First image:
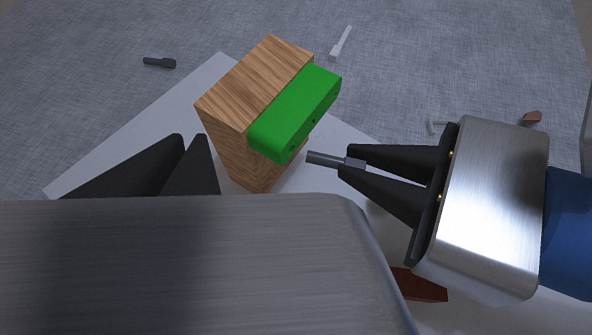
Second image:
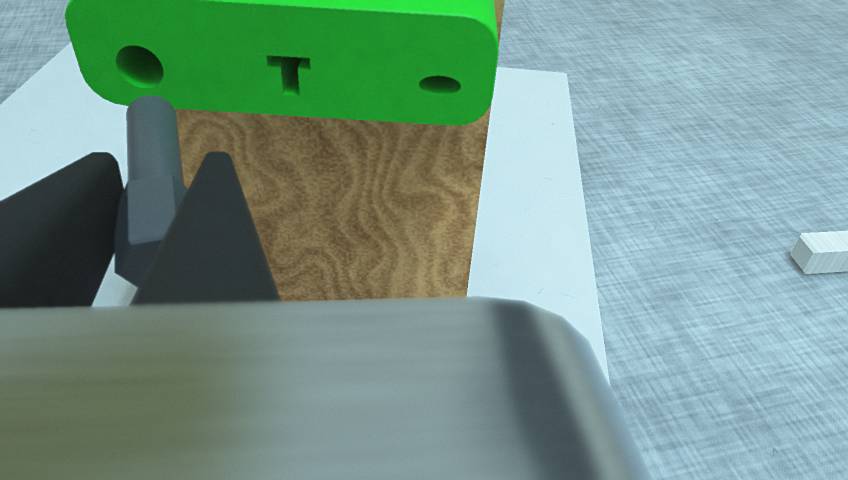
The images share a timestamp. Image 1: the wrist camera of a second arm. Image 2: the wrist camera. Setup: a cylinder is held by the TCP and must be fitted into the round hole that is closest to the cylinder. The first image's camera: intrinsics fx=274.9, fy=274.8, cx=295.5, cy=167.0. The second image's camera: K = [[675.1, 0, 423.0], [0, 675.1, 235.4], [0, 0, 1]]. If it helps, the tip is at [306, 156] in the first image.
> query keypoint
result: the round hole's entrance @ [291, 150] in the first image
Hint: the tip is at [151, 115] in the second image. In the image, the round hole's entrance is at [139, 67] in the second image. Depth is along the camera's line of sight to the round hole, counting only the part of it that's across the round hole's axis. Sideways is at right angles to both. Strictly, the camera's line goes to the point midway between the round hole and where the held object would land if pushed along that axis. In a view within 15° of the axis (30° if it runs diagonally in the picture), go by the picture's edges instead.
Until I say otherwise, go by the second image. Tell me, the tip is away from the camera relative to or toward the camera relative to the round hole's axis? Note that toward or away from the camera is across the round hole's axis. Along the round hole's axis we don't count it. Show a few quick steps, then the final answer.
The second image: tip at [151, 115], round hole at [139, 67]
The first image: tip at [306, 156], round hole at [291, 150]
Let g be the gap along the axis, d the offset away from the second image's camera, and s the offset to the right in the second image
s ≈ 7.5 mm
In the second image it looks 6.9 mm out along the axis: 0.59 g + 0.81 d - 0.03 s = 6.9
In the first image it looks 12.7 mm out along the axis: 0.95 g + 0.13 d + 0.28 s = 12.7
Solving: g = 11.1 mm, d = 0.7 mm
So: Away
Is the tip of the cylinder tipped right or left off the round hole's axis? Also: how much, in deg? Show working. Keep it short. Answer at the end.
Tip at [151, 115]
30 mm back along its center line: [157, 206]
If it were straight, that would be at [94, 202]
The difference has a component of 53.1 px right
At about 5.91 px/mm, that's 53.1 / 5.91 = 9.0 mm
Its back end leans asin(9.0 / 30) = 17° that way, so its tip points left
So: 17° left
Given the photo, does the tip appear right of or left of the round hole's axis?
Right
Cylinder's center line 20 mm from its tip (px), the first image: [331, 161]
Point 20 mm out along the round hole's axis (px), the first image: [312, 163]
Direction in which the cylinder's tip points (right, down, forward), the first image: [-0.97, -0.23, 0.07]
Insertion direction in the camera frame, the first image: [-0.83, -0.49, 0.26]
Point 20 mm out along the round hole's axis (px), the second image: [103, 114]
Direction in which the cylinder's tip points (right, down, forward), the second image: [-0.31, -0.67, 0.67]
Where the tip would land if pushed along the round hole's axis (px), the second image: [168, 90]
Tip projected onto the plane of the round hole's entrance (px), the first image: [294, 149]
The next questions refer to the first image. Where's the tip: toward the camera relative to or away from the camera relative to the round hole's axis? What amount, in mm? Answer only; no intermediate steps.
7.1 mm away
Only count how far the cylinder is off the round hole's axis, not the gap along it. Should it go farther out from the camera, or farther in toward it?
Farther in toward the camera, 7.1 mm.
